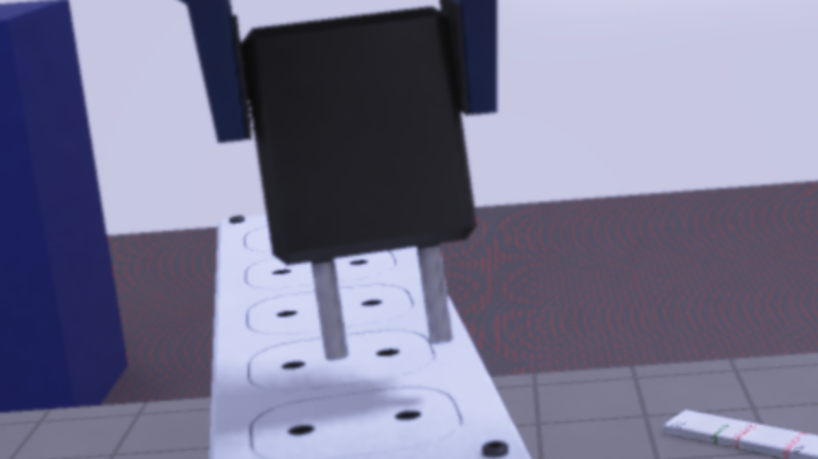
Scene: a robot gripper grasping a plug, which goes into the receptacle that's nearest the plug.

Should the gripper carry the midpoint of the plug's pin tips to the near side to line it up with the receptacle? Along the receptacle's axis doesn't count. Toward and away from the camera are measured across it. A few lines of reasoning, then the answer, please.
Tip at (389,351), receptacle at (354,422)
Gap along the axis ≈ 10.4 mm
Pushed straight in, it lands at (395,404)
Its miss has a component of 12.9 px to the far side
Scale that way ≈ 2.07 px/mm
Offset = 12.9 / 2.07 = 6.2 mm
Answer: yes

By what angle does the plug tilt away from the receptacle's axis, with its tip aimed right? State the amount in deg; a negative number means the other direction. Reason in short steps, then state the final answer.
Tip at (389,351)
50 mm back along its center line: (349,74)
If it were straight, that would be at (360,74)
The difference has a component of 10.4 px left
At about 5.76 px/mm, that's 10.4 / 5.76 = 1.8 mm
Its upper end leans asin(1.8 / 50) = 2° that way, so its tip points right
Answer: 2

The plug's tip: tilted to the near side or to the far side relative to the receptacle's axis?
near side

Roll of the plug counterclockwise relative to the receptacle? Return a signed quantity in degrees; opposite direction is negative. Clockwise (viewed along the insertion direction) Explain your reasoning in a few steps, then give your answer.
Across its tip, its midline runs from (325,361) to (453,341)
Matched to the receptacle, that would run from (325,361) to (453,341)
So it's rolled about 0°
Answer: 0

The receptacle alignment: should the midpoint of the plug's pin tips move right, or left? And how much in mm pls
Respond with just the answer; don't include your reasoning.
7.6 mm left

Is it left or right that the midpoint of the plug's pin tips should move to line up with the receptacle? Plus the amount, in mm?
7.6 mm left

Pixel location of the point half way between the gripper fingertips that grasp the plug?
(354,117)

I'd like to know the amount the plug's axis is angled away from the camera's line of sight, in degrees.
85

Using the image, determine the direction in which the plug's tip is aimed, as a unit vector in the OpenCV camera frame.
[0.14, 0.99, 0.05]

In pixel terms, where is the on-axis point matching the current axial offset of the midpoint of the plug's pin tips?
(348,367)
